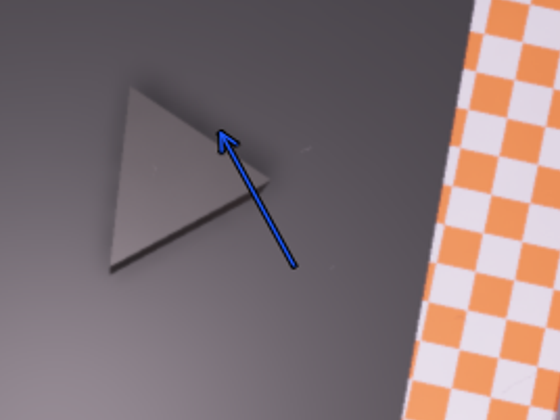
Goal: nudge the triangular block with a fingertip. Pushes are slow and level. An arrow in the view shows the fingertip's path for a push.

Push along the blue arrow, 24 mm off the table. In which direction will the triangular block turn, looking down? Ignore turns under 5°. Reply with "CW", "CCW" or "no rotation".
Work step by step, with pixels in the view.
The push goes from (294, 266) to (221, 133).
In the view, it goes mostly up.
The center of mass is at (168, 184).
The push's line passes right of the center of mass.
Pushing up, right of the center of mass, turns it counterclockwise.
Answer: CCW
